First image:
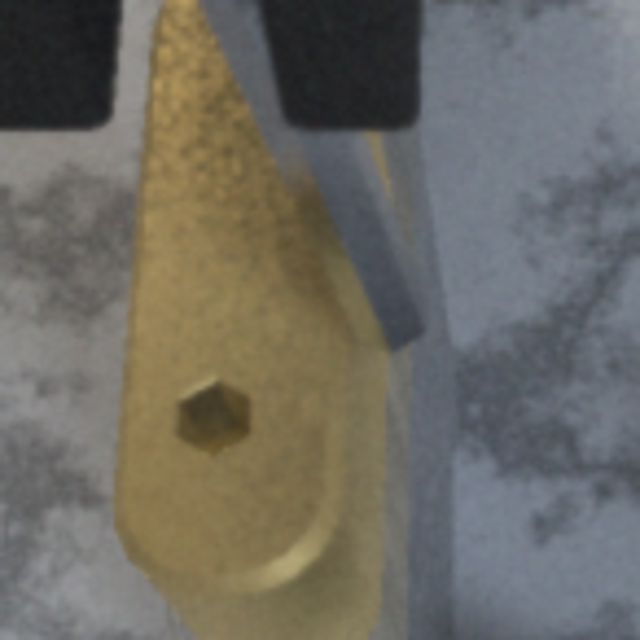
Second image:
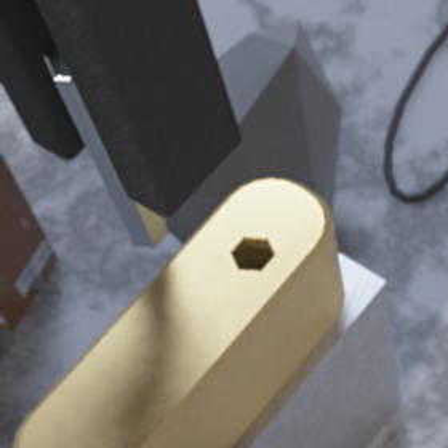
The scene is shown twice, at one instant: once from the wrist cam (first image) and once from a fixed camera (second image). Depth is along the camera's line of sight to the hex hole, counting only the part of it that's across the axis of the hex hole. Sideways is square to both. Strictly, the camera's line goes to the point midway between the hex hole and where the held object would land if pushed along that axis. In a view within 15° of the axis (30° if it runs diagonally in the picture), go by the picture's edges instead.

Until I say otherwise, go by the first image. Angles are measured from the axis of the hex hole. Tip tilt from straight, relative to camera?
8.8° toward the camera.

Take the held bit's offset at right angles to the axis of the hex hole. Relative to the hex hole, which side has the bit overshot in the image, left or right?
Right

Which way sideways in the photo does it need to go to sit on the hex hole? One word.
left

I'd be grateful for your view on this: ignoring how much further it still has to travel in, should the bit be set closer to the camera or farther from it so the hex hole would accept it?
closer

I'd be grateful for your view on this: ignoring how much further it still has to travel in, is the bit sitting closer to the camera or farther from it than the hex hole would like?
farther

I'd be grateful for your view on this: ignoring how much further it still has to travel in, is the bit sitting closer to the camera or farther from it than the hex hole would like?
farther

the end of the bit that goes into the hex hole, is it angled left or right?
right

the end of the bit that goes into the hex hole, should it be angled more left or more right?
left

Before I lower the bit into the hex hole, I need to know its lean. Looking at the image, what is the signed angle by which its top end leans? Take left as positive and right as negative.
6.3°
